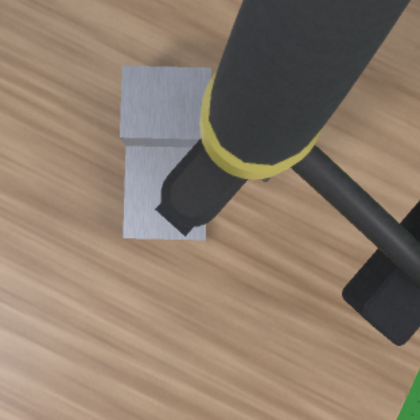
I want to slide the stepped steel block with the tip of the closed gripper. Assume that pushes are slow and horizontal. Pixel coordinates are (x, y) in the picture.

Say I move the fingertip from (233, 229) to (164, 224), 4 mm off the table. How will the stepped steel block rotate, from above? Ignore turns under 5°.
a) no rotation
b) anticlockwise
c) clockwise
c

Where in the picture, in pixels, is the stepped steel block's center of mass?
(166, 128)
